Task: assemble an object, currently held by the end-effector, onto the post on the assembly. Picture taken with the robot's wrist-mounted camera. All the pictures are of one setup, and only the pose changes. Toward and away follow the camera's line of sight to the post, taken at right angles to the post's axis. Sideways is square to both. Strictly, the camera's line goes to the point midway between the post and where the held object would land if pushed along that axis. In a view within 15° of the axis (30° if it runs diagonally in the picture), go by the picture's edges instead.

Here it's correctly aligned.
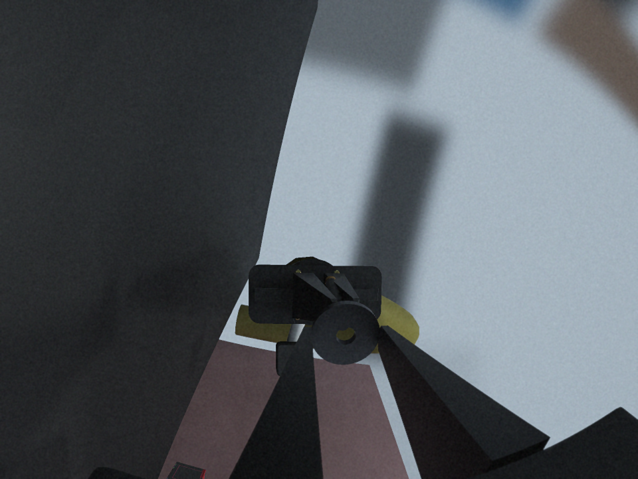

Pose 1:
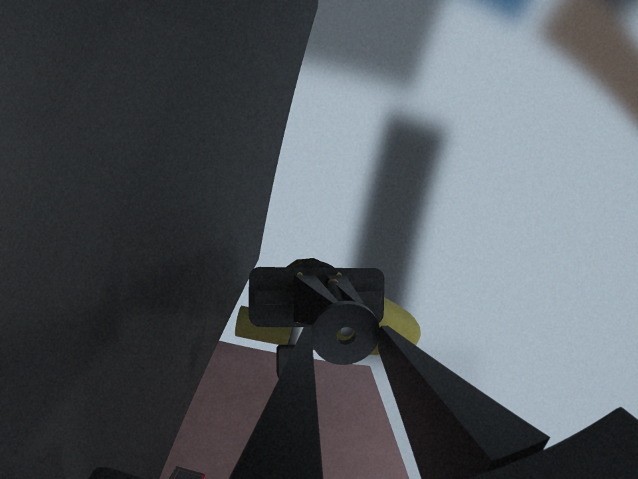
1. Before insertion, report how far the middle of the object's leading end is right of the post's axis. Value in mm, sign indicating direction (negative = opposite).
-1.1
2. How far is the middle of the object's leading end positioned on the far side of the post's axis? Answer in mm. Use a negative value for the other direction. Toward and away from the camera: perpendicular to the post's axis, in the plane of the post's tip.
-0.8
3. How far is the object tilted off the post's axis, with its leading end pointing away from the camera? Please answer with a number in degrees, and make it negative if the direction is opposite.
0

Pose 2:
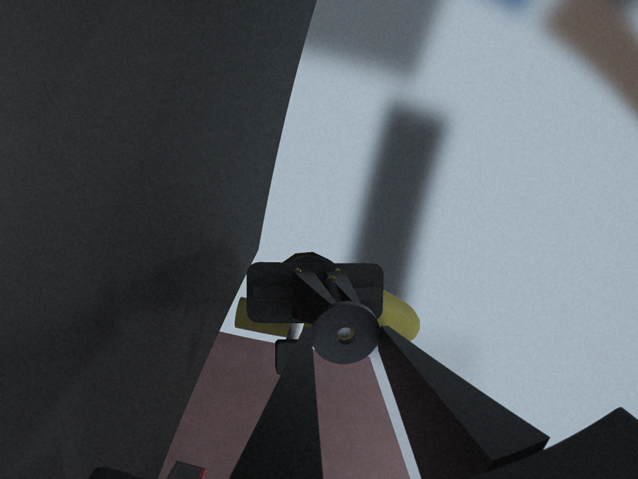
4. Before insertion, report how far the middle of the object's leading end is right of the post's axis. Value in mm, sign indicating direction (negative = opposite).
+0.5
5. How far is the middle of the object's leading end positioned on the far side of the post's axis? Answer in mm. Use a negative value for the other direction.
-0.6
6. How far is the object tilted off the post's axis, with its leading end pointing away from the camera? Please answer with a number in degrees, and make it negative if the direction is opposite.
0

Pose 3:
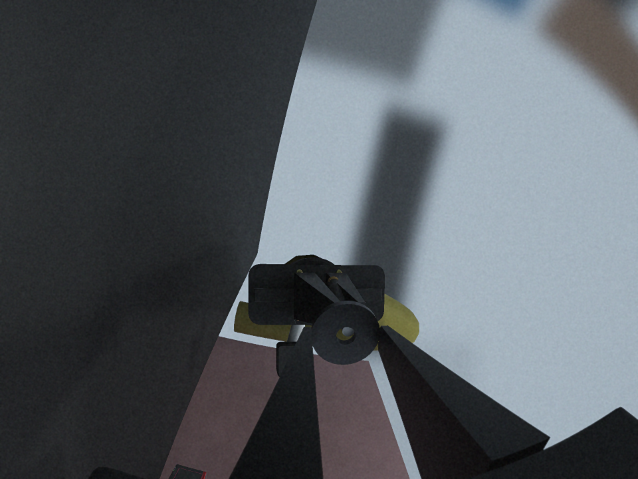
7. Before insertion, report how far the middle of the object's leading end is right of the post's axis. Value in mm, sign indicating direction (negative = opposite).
-1.8
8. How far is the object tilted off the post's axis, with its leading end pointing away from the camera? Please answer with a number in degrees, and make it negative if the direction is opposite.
+1

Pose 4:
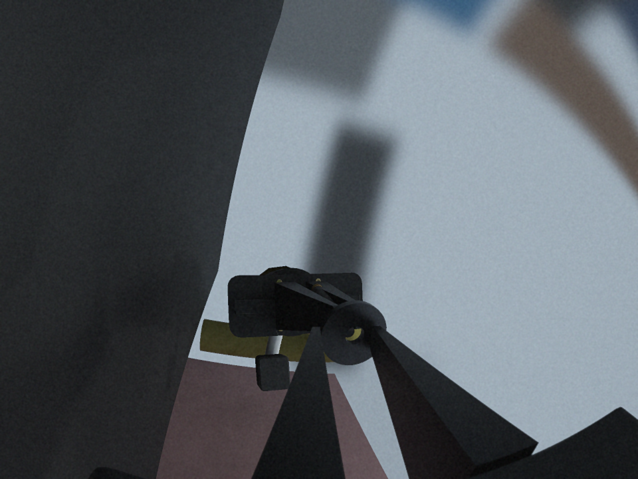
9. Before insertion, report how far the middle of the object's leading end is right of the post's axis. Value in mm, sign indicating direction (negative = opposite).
+1.3
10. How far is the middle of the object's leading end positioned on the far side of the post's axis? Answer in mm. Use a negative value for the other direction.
-0.2
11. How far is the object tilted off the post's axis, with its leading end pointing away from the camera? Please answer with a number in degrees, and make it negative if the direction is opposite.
0
